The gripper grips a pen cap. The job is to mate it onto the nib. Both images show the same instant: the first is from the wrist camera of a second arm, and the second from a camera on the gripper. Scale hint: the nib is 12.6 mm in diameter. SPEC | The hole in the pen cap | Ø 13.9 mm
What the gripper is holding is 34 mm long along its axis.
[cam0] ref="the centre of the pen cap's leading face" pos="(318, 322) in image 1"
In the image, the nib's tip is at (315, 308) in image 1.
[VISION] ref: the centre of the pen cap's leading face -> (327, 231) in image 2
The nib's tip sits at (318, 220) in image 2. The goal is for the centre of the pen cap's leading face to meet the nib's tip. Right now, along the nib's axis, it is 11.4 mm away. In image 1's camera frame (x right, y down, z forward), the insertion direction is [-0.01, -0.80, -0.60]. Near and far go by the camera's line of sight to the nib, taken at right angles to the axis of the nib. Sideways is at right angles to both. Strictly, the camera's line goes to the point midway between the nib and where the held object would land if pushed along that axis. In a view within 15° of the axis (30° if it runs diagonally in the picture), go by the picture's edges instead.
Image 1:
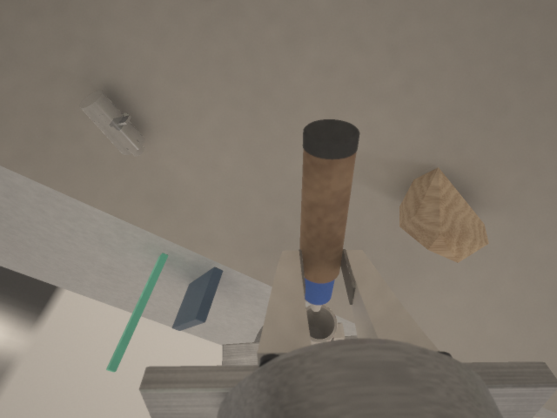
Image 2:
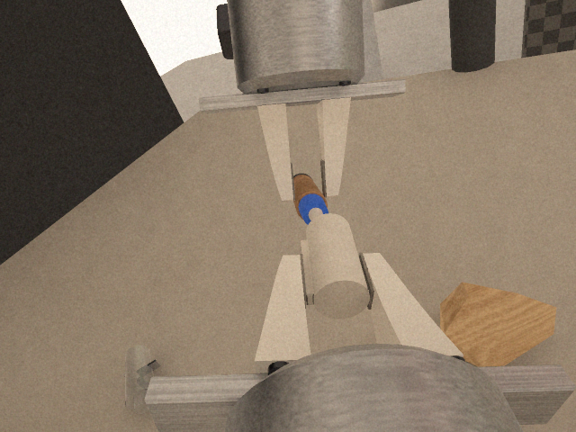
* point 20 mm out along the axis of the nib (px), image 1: (313, 336)
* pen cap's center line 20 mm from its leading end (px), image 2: (335, 267)
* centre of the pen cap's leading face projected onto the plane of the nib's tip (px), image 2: (323, 222)
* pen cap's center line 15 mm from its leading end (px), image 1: (313, 331)
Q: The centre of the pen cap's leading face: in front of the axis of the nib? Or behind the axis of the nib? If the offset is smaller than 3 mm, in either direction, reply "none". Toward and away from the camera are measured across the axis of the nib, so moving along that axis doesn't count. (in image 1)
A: none
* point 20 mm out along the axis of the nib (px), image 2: (326, 236)
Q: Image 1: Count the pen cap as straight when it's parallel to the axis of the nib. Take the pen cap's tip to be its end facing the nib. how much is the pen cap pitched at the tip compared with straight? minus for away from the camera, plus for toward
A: +18°
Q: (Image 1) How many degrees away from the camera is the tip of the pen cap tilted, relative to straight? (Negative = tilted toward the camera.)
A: -18°
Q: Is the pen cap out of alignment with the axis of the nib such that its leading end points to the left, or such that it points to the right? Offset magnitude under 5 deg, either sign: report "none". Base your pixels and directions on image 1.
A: right
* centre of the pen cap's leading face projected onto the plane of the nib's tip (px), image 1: (320, 305)
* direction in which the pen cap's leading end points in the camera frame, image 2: [-0.03, -0.57, 0.82]
